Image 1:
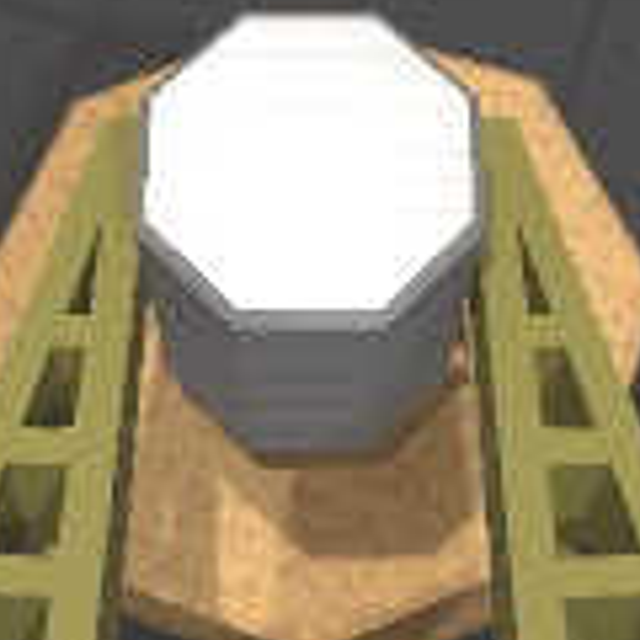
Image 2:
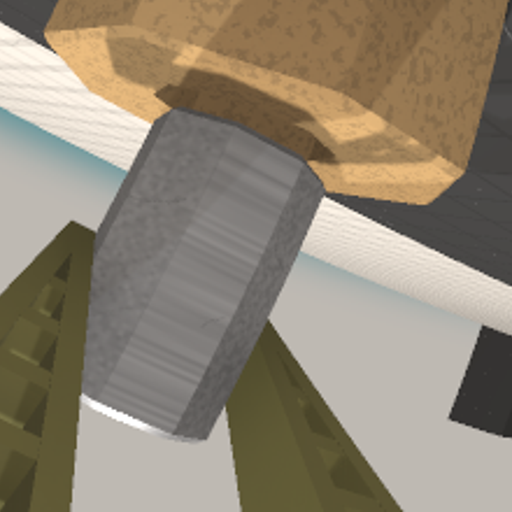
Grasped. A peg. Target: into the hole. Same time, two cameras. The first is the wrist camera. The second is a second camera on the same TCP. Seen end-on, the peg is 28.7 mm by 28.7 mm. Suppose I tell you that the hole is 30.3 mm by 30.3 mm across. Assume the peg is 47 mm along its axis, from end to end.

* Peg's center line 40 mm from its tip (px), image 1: (309, 188)
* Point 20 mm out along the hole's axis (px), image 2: (198, 237)
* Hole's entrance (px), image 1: (323, 334)
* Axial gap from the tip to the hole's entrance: 4 mm
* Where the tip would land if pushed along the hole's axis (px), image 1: (311, 334)
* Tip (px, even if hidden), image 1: (308, 324)
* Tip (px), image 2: (242, 148)
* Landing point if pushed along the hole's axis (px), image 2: (249, 128)
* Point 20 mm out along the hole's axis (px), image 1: (308, 268)
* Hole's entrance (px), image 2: (242, 125)
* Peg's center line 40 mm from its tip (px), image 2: (132, 367)
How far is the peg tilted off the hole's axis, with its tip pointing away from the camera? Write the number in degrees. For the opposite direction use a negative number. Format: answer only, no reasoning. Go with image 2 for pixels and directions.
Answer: 3
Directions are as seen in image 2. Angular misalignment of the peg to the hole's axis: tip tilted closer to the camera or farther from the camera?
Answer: Farther
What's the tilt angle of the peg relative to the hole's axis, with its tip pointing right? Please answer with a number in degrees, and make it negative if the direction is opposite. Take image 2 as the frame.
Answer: 4
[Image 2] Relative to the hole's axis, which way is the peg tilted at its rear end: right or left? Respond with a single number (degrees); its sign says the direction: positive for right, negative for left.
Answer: -4
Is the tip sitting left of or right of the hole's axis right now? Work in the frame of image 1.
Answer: Left
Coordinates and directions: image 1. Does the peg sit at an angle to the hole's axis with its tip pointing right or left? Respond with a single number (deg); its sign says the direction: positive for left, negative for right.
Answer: 4
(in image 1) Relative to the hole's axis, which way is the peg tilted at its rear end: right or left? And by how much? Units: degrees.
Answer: Right, 4°
